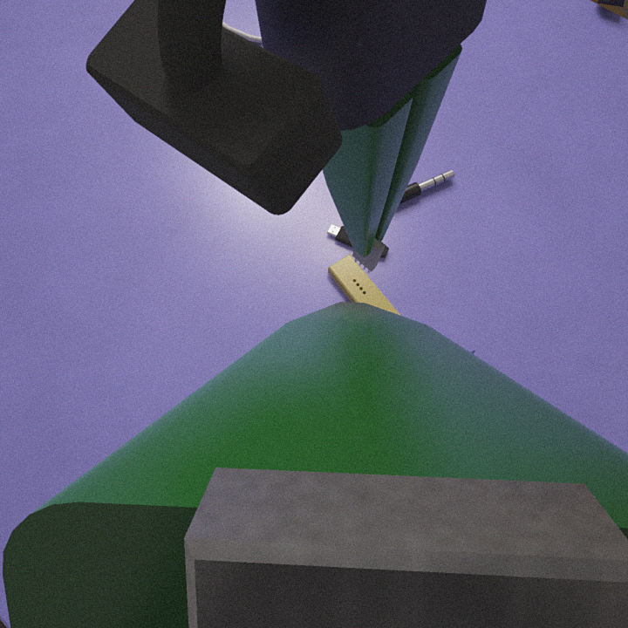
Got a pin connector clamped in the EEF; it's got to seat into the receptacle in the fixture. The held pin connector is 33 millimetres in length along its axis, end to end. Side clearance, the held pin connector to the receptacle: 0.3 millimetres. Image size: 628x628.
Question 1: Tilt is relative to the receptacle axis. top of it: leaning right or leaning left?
right
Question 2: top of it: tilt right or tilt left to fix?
left
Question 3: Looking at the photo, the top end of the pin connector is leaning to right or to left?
right
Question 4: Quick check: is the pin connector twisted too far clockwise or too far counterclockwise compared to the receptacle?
counterclockwise
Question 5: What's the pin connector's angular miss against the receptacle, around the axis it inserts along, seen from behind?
13 degrees counterclockwise
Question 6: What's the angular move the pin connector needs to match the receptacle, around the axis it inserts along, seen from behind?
13 degrees clockwise
